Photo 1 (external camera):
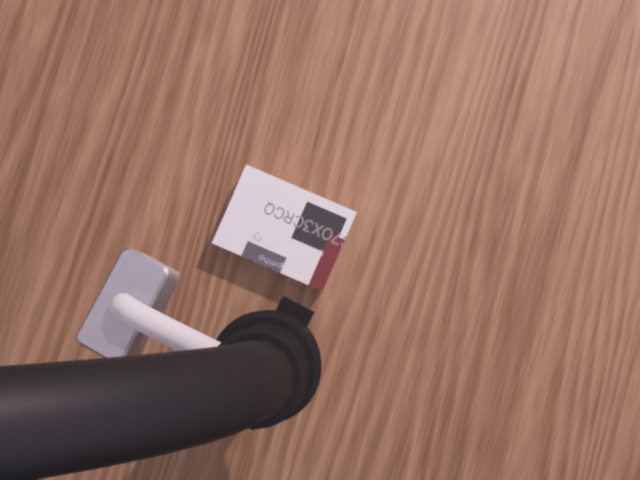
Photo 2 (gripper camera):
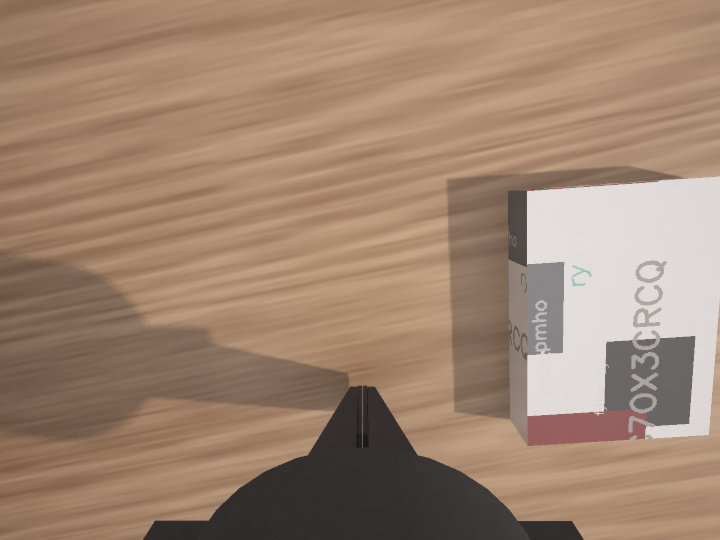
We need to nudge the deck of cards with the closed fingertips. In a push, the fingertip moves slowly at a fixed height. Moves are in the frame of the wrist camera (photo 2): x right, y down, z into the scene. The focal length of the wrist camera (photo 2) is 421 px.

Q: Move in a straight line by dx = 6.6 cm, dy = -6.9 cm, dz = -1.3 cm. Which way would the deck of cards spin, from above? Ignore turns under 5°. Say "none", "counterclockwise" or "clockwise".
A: clockwise

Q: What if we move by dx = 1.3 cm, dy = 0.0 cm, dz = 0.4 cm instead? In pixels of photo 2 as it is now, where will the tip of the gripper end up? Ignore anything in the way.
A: (395, 401)
